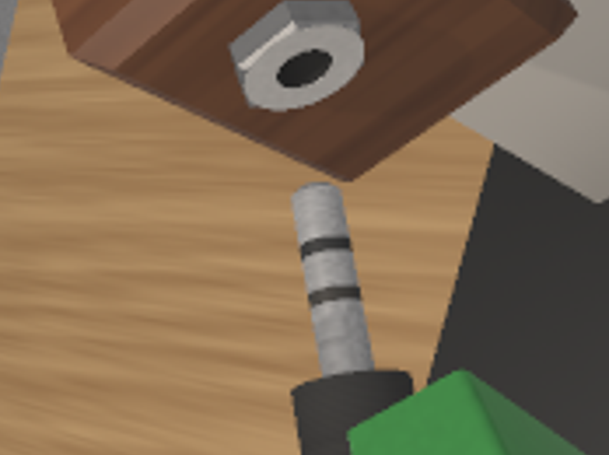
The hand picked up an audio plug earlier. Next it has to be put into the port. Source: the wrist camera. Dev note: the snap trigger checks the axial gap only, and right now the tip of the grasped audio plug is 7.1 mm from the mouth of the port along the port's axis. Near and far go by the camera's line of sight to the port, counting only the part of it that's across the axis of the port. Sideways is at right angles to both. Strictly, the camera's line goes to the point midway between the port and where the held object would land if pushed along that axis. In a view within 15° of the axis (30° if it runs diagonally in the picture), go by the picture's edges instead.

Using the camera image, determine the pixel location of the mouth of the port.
(304, 68)
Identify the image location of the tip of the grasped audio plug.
(314, 188)
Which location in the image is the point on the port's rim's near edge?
(297, 53)
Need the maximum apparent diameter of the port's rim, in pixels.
60
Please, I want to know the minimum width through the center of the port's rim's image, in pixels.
33
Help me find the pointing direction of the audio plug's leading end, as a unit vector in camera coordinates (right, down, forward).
[-0.09, -0.92, 0.38]
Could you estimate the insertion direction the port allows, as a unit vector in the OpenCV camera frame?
[-0.23, -0.80, 0.56]
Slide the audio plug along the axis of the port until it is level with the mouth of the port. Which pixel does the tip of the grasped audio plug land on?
(281, 110)
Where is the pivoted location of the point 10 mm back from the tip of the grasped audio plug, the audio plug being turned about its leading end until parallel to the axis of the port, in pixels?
(367, 310)
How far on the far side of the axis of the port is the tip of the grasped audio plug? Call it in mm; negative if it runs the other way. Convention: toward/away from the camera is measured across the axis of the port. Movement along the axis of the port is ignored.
4
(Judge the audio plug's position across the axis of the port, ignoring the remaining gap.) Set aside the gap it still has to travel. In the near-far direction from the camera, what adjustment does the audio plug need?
Move it nearer the camera.
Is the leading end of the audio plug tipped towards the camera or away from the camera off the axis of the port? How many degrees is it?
9° towards
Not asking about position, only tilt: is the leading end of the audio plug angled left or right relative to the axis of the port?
right
